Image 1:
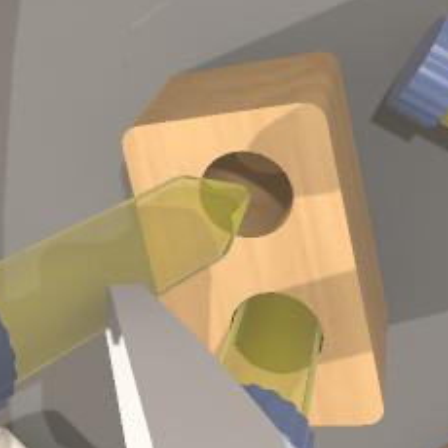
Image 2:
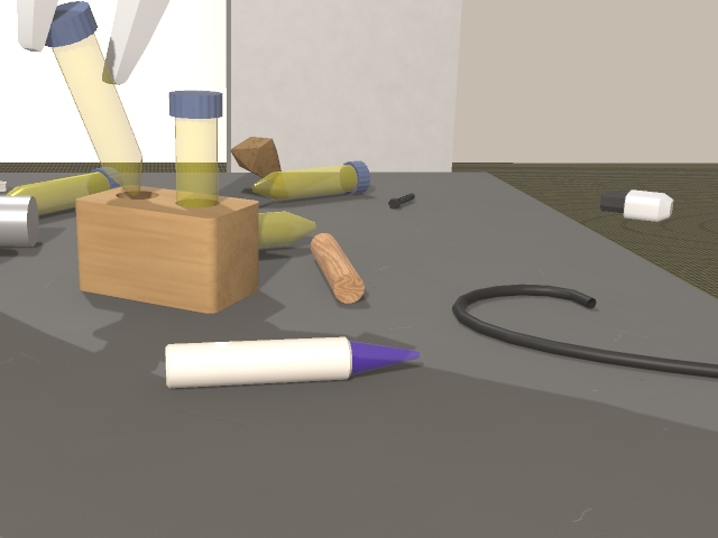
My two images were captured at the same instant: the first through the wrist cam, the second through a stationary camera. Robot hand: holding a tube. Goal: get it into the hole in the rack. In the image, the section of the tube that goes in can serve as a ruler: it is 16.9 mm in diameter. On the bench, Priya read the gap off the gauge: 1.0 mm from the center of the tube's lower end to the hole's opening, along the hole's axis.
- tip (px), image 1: (240, 194)
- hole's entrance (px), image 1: (245, 195)
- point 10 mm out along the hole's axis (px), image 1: (237, 215)
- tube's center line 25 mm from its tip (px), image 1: (161, 237)
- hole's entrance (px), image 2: (137, 195)
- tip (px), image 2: (135, 192)
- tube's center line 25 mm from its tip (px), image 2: (114, 141)
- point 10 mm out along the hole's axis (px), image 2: (136, 171)
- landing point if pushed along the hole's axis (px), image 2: (135, 195)
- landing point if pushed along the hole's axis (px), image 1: (241, 192)

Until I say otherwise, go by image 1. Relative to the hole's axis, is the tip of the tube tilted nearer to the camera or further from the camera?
nearer

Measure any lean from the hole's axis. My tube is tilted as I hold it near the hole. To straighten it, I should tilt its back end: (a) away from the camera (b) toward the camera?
b

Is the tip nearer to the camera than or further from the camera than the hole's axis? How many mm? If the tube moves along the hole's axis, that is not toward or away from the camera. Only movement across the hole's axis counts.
0 mm

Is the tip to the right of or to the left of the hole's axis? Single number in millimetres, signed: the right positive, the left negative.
-1

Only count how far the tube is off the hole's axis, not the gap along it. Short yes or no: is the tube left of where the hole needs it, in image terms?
Yes

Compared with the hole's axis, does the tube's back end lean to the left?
yes

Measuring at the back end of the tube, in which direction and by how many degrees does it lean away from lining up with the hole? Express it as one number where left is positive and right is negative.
+23.0°
